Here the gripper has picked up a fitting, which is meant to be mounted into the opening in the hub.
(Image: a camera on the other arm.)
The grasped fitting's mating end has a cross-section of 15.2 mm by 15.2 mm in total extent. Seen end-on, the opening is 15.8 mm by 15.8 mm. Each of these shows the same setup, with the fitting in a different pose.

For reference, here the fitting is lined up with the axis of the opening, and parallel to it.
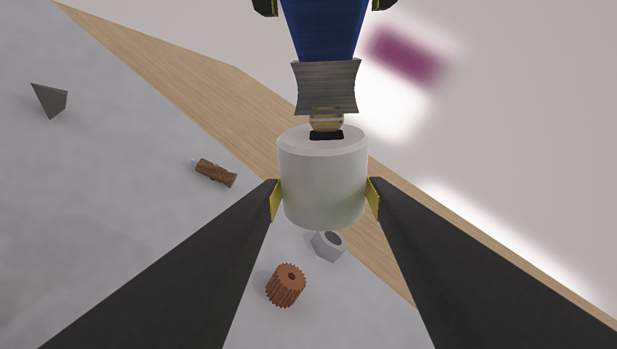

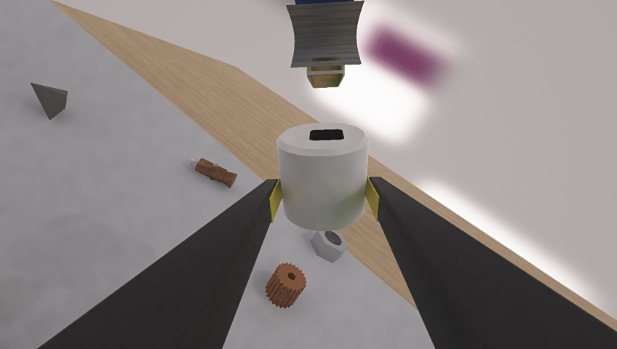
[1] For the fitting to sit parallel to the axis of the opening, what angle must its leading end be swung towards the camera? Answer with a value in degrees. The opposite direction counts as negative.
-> 0

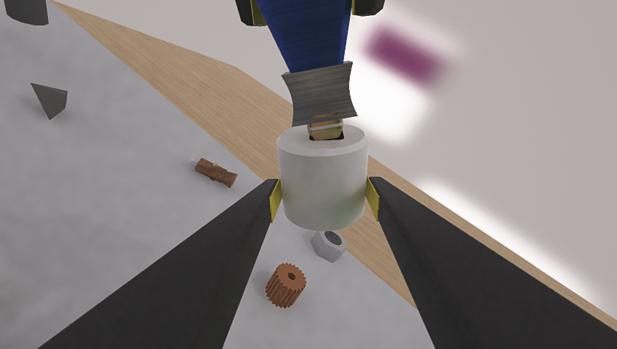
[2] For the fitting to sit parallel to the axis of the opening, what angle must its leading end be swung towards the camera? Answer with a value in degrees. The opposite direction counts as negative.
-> -1
